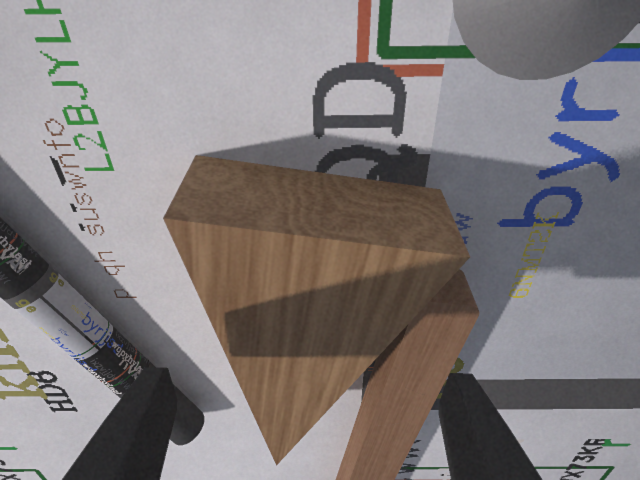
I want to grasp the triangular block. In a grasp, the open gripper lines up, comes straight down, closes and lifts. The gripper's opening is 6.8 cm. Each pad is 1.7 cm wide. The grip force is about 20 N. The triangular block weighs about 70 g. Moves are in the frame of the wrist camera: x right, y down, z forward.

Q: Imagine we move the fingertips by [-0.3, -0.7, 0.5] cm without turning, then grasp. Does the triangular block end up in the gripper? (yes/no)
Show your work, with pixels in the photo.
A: Open fingertips: [168, 351] and [428, 356]
Their height above the table: 3.7 cm
Way in: clear.
Between the pads: nothing. They close 0.6 cm short of it.
Answer: no

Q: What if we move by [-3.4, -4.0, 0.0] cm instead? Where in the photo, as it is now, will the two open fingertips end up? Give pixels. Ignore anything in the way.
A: [37, 224] and [309, 231]

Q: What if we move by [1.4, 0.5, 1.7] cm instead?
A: [240, 382] and [473, 387]
